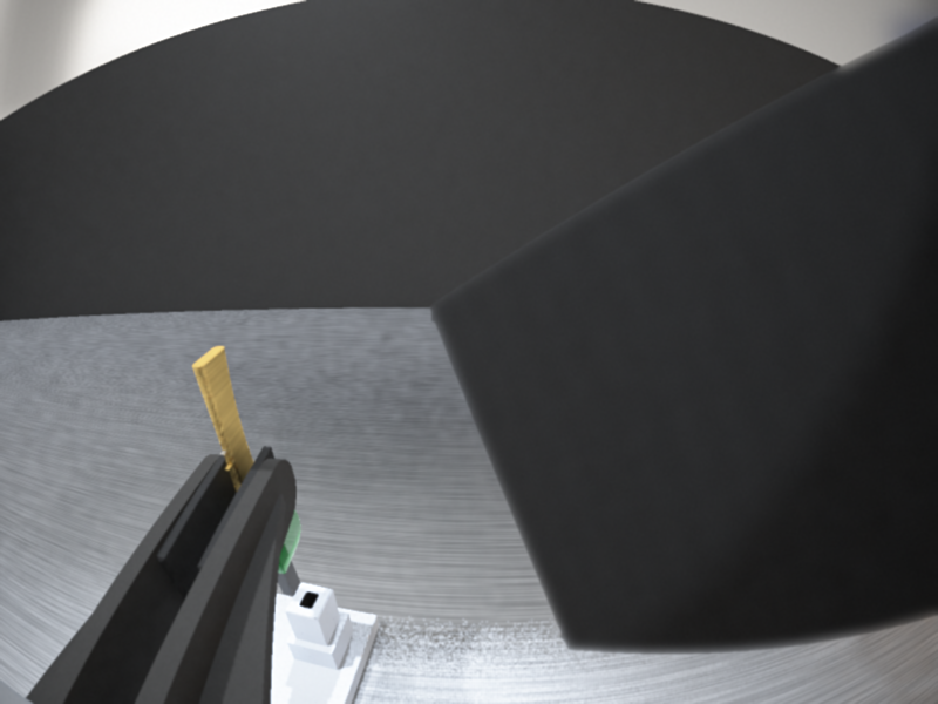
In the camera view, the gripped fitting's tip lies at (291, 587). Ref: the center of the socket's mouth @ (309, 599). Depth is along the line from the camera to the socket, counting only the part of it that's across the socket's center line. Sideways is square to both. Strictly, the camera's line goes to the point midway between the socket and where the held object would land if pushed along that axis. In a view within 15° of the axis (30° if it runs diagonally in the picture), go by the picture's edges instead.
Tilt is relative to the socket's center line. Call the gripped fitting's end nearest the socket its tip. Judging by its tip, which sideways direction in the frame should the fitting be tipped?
Left
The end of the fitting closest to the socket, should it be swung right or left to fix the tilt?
It should be swung left.
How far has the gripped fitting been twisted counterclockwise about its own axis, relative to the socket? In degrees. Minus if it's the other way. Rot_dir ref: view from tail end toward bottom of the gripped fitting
4
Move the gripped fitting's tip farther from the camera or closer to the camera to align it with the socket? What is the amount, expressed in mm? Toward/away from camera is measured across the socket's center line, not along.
1 mm farther
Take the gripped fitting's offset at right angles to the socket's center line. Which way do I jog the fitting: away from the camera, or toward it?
away
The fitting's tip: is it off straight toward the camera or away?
Away, by 7°.
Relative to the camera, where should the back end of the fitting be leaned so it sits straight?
Away from the camera
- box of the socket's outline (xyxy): [297, 590, 320, 609]
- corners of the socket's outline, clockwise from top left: (306, 590), (320, 593), (311, 609), (297, 606)
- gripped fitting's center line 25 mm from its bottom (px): (262, 519)
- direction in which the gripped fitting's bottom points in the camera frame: [0.01, 0.91, 0.42]
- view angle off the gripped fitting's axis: 39°
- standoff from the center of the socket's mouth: 7 mm
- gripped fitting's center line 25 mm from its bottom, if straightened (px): (268, 509)
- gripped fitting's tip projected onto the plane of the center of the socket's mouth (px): (298, 605)
